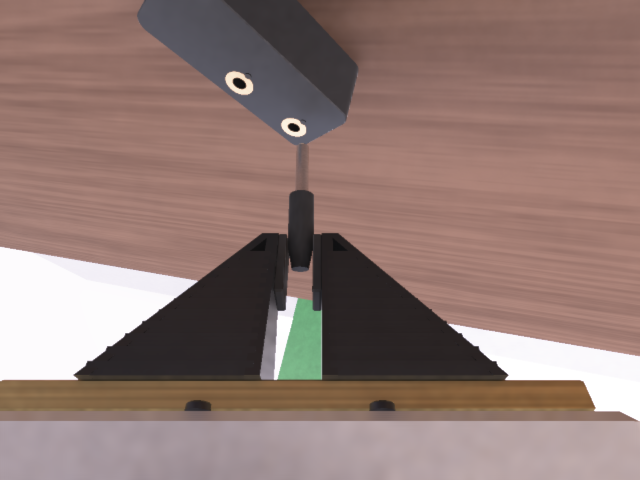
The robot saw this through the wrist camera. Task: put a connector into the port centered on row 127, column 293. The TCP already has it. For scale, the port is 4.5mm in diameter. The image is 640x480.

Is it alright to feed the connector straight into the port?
No. Tilt the connector's back end 13° left, pivoting on its tip. Move the connector 4.5 mm left and 6.7 mm farther from the camera. Then slide it straight in.
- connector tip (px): (302, 145)
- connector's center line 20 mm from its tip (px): (301, 201)
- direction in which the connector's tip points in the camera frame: [0.00, -0.93, 0.37]
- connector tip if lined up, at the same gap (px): (285, 153)
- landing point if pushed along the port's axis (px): (310, 119)
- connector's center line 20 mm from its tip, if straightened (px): (286, 198)
